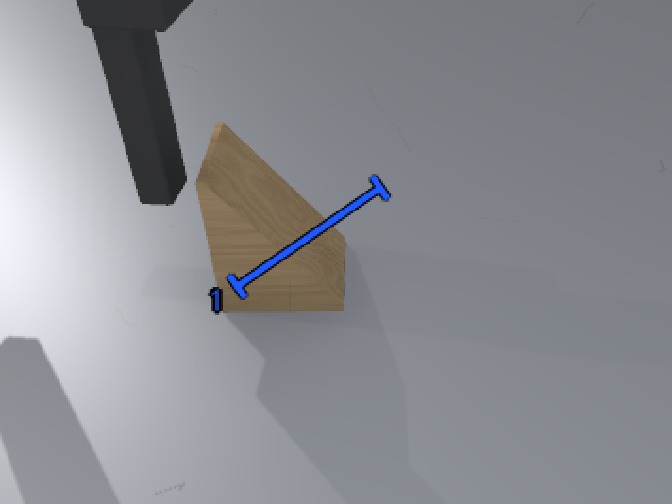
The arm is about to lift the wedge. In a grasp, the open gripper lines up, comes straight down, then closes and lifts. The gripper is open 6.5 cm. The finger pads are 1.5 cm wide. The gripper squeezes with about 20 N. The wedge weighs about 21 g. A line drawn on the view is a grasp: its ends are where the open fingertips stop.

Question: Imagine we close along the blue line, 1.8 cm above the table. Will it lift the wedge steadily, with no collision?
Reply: No
